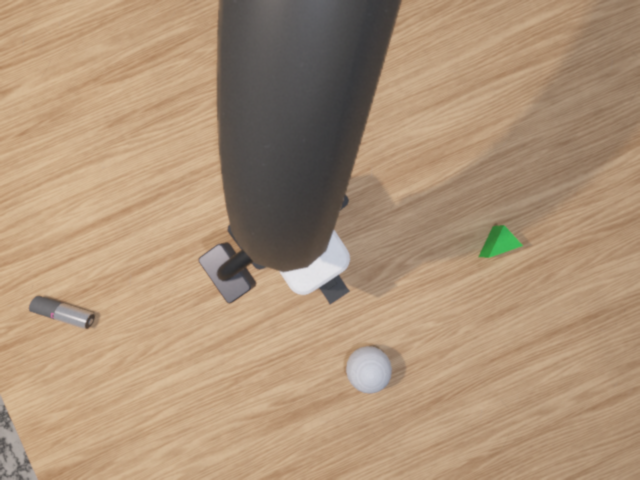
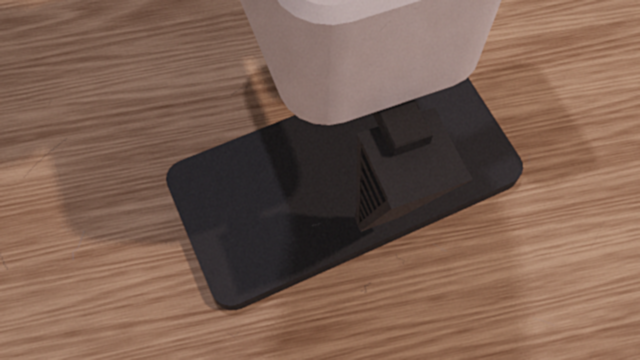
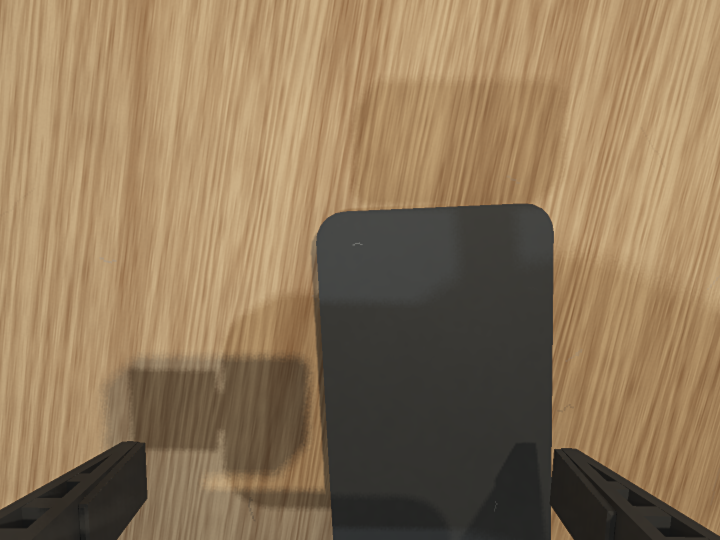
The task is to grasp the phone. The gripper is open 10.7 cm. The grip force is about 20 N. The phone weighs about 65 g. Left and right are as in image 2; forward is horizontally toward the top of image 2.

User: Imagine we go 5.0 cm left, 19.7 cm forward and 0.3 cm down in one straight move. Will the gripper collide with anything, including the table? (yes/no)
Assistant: yes
